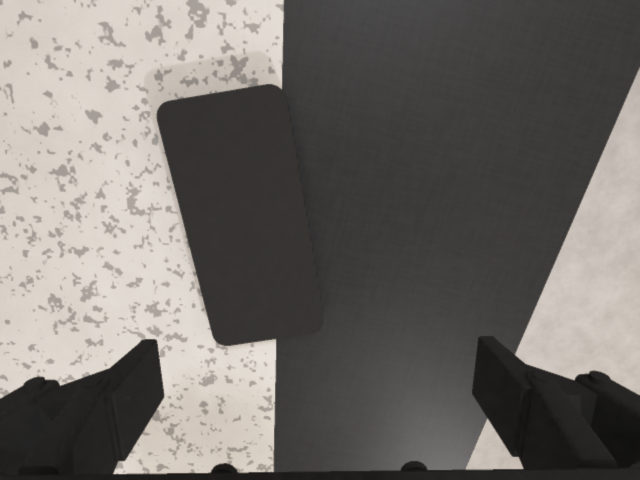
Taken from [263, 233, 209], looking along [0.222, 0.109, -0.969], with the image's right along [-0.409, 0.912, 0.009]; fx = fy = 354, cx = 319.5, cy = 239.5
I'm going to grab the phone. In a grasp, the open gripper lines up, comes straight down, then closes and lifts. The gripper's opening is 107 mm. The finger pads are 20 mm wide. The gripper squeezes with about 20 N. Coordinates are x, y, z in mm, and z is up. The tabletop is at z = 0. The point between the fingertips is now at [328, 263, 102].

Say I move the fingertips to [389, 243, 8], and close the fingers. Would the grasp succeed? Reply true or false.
false

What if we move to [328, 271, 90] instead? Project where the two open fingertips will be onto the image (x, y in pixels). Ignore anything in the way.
[196, 355] and [479, 352]

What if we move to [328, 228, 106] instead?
[52, 337] and [386, 334]

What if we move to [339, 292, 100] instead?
[231, 417] and [526, 414]

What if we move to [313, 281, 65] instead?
[249, 304] and [492, 302]
